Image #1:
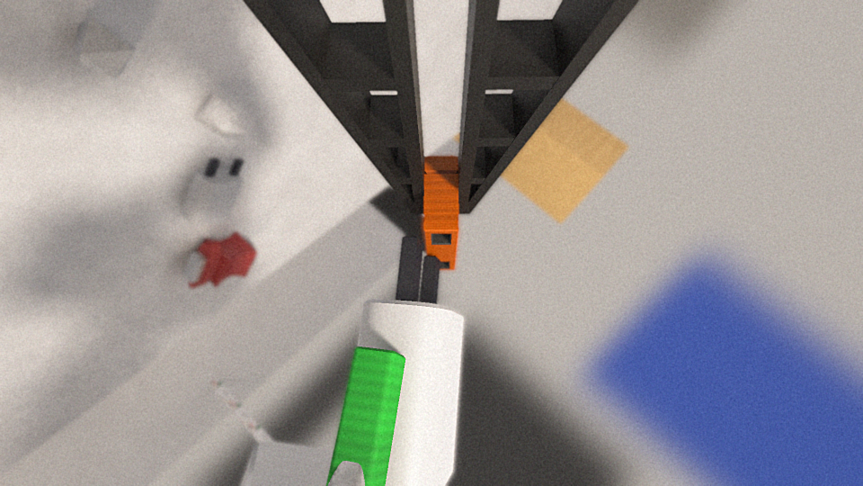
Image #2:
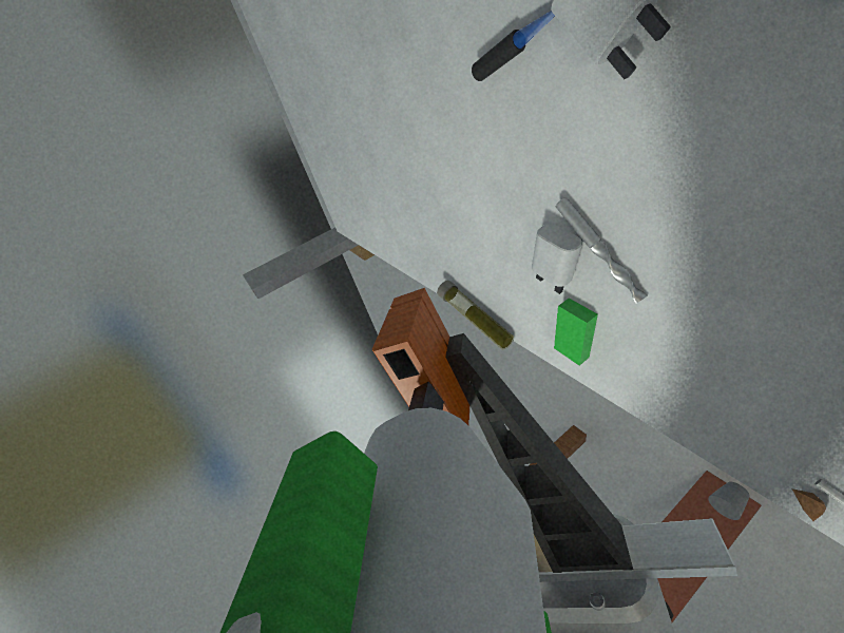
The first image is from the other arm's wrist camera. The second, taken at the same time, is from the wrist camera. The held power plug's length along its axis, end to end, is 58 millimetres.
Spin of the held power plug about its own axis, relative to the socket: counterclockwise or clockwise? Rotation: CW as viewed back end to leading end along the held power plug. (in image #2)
counterclockwise
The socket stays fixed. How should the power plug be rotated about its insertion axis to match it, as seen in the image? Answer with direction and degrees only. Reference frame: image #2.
clockwise 11 degrees
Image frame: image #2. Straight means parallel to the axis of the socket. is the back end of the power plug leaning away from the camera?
no
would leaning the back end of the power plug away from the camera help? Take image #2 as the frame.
yes
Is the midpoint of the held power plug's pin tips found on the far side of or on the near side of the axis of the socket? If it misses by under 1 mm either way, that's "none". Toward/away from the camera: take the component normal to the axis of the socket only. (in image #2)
far side
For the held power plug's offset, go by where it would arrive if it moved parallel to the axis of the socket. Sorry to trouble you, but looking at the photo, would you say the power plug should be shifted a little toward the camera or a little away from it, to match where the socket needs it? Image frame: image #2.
toward
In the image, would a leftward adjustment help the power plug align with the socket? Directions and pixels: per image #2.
Yes
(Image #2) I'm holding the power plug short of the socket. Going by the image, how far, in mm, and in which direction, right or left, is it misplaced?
8.8 mm, right
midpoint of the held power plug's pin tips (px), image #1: (423, 248)
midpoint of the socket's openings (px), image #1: (441, 253)
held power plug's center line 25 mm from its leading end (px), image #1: (414, 342)
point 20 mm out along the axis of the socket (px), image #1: (441, 320)
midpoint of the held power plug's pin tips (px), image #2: (455, 427)
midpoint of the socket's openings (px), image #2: (422, 398)
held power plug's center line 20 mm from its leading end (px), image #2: (449, 497)
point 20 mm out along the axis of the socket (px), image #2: (406, 474)
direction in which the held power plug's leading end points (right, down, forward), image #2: [0.14, -0.40, 0.90]
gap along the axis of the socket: 2.0 mm
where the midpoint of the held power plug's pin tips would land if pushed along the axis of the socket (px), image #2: (456, 420)
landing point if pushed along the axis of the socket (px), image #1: (423, 242)
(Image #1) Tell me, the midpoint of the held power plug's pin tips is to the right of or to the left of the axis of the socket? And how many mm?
5.0 mm left
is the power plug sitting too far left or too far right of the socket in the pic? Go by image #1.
too far left
